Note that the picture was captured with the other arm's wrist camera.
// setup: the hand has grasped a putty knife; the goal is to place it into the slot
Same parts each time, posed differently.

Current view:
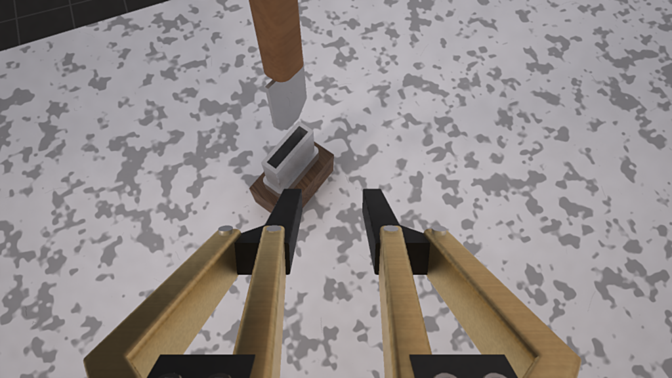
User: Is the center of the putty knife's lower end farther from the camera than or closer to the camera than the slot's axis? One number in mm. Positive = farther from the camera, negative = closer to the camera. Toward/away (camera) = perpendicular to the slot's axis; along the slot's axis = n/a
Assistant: 4
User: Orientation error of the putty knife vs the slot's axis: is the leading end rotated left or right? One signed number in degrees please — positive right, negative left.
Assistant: 0.0
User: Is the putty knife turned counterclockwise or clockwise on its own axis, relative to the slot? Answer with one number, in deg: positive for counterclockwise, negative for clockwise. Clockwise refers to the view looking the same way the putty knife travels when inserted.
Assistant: 0.0
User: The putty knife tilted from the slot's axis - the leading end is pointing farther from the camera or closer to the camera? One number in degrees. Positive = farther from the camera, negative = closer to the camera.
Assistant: -6.4

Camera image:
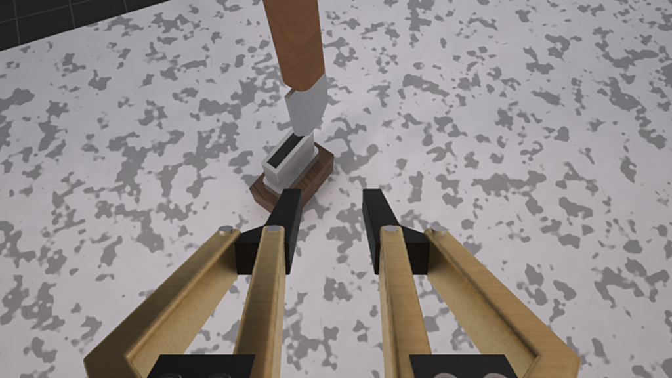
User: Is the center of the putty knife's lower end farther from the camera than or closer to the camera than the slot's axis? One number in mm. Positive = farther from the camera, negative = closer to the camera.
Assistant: -3
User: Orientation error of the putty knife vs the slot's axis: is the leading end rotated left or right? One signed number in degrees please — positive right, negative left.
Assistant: 3.9
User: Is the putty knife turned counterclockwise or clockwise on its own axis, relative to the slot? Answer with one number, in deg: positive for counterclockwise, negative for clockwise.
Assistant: 0.0
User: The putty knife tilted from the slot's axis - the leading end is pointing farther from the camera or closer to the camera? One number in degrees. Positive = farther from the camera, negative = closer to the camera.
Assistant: -3.3

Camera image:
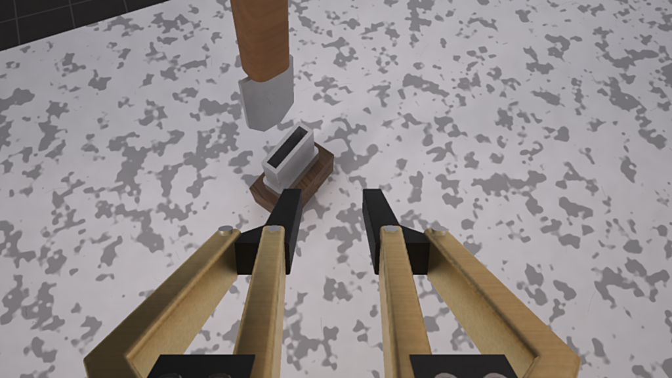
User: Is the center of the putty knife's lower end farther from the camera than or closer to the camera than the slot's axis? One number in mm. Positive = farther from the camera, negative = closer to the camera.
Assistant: -5
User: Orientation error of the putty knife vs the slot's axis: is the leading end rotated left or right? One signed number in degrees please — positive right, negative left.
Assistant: -4.4
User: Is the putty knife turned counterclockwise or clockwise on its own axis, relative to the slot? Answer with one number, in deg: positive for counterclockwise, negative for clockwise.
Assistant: -14.5
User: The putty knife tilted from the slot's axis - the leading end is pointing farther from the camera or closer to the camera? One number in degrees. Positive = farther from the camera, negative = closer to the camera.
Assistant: -3.2

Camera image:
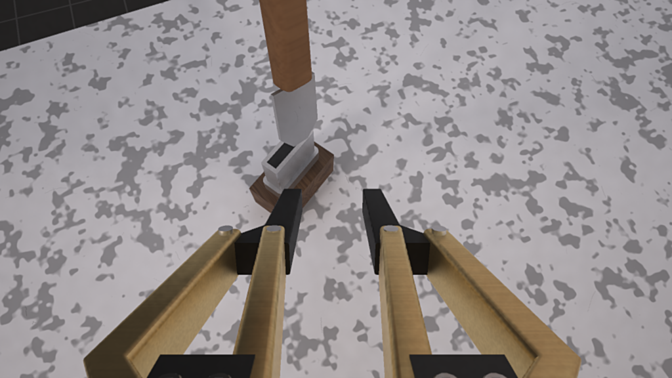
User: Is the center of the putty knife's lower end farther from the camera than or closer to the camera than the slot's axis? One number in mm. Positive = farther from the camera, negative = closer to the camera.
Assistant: -2
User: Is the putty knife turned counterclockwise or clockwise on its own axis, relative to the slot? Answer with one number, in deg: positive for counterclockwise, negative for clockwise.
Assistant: -11.3
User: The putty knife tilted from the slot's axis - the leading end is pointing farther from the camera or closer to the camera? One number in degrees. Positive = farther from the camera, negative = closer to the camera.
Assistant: -16.5

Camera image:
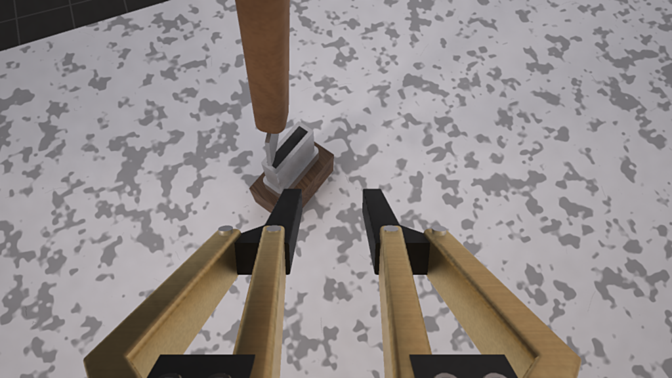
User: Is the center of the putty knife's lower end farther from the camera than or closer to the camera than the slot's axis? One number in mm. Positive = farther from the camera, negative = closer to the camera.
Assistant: -3
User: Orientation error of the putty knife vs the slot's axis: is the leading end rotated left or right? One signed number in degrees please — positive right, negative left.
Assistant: -4.3
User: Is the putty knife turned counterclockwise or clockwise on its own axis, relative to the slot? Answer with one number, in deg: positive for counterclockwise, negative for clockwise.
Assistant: 28.1
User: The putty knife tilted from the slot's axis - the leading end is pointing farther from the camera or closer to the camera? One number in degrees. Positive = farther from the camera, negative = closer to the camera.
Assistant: 4.5

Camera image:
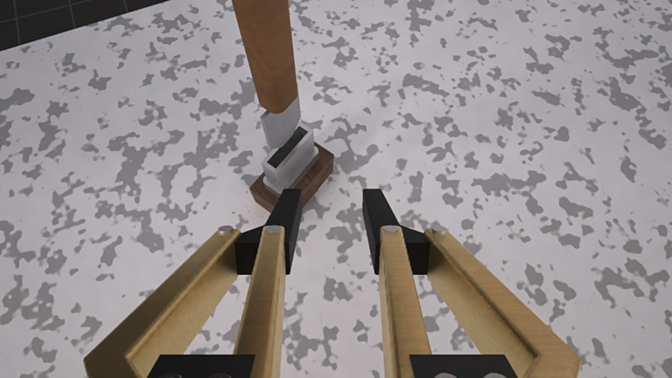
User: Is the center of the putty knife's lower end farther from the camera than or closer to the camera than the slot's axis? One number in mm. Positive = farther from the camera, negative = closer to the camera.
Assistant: 0
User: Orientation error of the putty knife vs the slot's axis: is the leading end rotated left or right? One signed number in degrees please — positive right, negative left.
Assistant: 0.0
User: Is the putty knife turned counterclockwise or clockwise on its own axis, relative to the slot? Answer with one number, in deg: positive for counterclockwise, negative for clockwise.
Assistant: 0.0
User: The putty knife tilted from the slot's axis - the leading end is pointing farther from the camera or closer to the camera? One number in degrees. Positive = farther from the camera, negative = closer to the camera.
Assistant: 0.0
